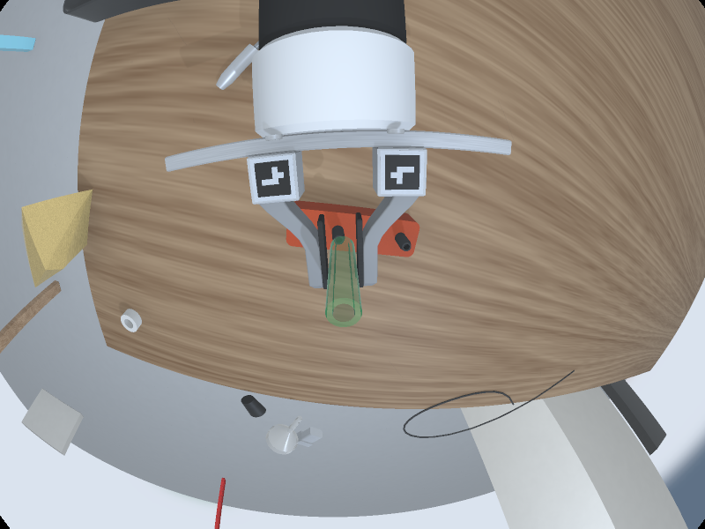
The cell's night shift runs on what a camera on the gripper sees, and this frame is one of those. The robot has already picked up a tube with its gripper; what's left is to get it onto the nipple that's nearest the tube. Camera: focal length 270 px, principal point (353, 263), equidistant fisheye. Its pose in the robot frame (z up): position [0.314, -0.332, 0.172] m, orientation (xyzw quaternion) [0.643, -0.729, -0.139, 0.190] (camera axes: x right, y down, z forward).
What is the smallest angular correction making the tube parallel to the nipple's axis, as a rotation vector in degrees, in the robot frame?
[3, 0, 0]
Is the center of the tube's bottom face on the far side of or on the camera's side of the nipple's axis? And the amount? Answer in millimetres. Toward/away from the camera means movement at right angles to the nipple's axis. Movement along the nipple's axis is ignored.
0.6 mm to the camera's side
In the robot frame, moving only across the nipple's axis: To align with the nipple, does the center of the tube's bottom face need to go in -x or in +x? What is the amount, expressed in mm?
0.6 mm -x
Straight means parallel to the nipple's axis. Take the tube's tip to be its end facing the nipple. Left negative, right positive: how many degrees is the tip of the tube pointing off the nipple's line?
3°
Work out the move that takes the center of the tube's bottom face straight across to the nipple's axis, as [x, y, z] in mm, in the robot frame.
[-0.6, 1.3, 0.0]
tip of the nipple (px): (338, 240)
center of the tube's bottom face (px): (342, 247)
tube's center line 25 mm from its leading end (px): (342, 270)
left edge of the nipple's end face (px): (333, 240)
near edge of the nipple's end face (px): (338, 235)
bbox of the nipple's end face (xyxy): [333, 235, 344, 244]
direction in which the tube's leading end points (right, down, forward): [-0.05, -0.45, 0.89]
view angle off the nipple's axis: 22°
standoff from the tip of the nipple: 11.8 mm
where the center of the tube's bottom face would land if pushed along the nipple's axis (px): (341, 238)
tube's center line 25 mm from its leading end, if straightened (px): (345, 270)
